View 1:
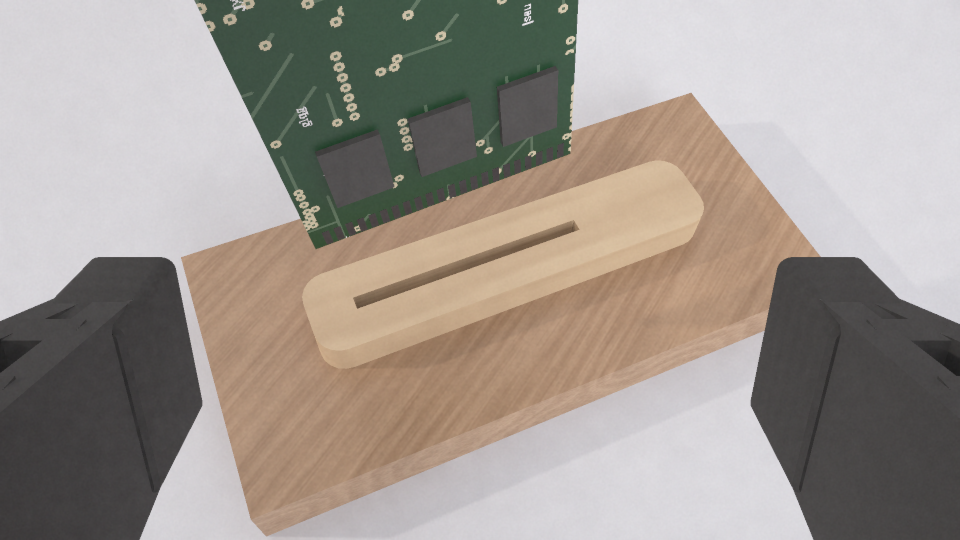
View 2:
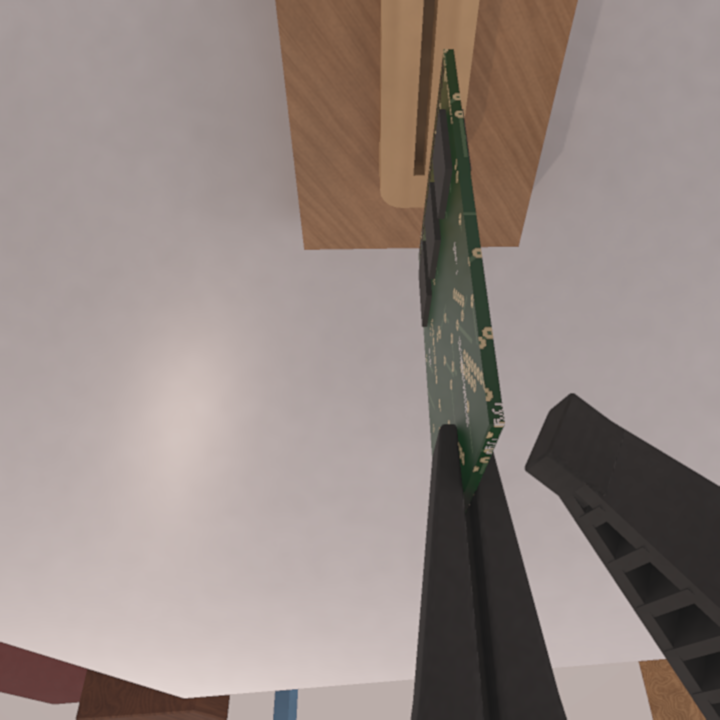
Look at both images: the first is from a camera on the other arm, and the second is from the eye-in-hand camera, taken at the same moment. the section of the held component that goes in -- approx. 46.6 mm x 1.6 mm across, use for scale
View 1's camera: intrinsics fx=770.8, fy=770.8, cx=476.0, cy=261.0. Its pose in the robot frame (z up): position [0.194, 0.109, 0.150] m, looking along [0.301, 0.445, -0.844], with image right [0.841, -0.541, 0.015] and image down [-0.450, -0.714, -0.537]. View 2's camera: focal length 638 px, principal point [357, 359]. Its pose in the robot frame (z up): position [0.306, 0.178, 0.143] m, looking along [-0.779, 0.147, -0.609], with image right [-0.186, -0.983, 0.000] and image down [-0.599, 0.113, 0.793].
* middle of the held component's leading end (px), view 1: [444, 197]
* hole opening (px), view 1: [469, 262]
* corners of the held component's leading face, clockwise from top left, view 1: [315, 241], [564, 148], [568, 155], [318, 249]
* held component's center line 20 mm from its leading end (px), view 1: [429, 120]
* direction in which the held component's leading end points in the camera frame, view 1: [0.07, 0.50, 0.86]
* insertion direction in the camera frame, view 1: [-0.01, 0.54, 0.84]
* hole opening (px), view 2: [425, 75]
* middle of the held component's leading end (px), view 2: [433, 169]
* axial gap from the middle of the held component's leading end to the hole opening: 23.8 mm
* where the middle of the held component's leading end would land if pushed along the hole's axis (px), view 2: [424, 98]
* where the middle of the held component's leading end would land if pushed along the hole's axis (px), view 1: [447, 271]
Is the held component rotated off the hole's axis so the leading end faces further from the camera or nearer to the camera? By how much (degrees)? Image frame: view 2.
5° nearer
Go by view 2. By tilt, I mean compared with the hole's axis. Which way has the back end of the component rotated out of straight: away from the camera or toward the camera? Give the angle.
Away from the camera, 5°
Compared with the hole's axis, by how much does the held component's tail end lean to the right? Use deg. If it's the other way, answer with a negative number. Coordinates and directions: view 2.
-1
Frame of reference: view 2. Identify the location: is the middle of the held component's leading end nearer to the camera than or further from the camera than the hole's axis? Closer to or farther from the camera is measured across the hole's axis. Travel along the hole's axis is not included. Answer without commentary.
further
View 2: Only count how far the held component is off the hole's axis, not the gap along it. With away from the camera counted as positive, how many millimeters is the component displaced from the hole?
4.8 mm
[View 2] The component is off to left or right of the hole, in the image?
Left
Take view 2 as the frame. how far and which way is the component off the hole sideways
0.8 mm left
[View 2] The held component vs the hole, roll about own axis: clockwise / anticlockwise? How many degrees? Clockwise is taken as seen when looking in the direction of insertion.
1° clockwise
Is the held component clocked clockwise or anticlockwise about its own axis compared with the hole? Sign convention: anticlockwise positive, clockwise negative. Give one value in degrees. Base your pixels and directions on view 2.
-1
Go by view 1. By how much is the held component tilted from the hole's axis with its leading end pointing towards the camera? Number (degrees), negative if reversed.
-2
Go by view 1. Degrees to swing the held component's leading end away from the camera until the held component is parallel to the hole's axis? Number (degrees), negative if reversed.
-2
